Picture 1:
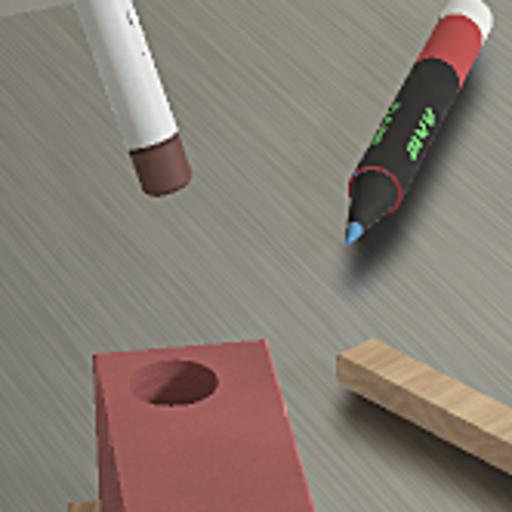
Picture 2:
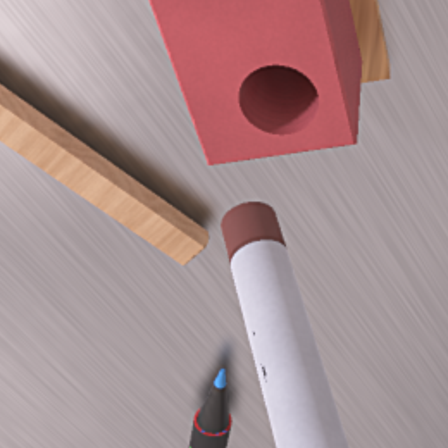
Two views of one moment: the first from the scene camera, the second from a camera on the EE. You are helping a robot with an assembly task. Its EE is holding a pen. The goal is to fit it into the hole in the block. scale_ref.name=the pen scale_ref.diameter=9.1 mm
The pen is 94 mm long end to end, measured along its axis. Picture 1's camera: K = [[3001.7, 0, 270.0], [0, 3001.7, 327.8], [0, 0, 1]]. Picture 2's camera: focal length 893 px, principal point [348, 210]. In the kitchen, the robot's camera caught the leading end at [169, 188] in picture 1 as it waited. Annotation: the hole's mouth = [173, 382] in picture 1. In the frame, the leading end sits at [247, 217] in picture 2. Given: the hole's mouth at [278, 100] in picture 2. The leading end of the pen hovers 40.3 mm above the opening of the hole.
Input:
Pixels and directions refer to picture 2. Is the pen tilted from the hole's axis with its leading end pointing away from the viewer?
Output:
no
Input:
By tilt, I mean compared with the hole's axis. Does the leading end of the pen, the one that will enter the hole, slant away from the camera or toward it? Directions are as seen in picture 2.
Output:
toward
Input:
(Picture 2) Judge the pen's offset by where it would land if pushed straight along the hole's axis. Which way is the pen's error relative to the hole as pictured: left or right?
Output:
Left
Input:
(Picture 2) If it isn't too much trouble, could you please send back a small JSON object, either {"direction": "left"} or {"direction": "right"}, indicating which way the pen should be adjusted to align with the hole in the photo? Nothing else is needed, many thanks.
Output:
{"direction": "right"}
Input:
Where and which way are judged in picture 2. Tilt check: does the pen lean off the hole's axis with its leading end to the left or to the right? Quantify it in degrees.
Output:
left, 20.1 deg
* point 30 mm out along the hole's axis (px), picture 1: [168, 235]
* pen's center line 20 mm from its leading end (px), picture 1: [131, 81]
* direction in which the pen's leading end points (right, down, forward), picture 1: [0.32, 0.90, 0.31]
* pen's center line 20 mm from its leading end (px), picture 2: [274, 313]
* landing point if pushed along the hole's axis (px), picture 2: [274, 90]
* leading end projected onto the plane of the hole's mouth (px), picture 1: [176, 389]
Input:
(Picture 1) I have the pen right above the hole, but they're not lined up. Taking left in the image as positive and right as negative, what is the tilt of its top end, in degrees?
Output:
17.3°
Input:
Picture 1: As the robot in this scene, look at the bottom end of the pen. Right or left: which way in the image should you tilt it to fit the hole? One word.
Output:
left
